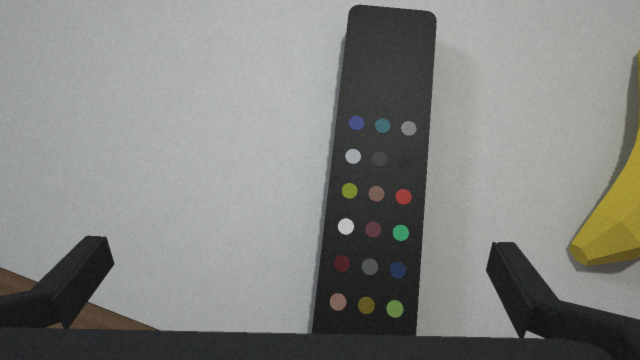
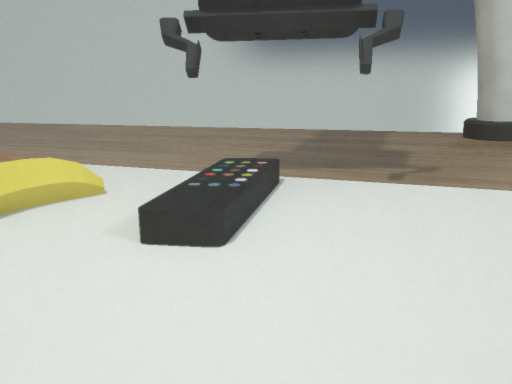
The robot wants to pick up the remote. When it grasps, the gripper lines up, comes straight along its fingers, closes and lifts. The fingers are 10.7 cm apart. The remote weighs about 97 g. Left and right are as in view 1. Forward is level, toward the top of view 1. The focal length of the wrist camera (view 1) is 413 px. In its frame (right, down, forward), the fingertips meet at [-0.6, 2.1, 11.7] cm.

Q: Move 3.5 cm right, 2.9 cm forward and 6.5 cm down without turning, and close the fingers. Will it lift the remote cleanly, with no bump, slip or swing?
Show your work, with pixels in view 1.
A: Open fingertips: [268, 192] and [507, 194]
Their height above the table: 1.6 cm
Way in: clear.
The fingers overlap it by 0.6 cm from their tips.
Width at the pads: 4.3 cm
Once gripped, the pads press on it about 5° from head-on.
Weight: about 97 g
Center of mass: [376, 172]
The pads can hold that.
Answer: Yes.
